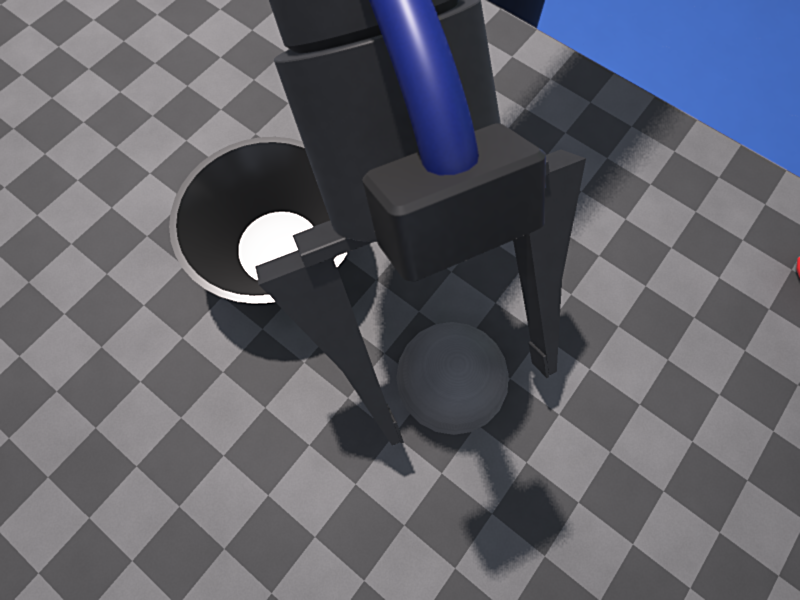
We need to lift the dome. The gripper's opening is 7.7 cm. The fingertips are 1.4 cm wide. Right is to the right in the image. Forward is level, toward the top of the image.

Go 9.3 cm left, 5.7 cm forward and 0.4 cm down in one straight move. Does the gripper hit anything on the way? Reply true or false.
true
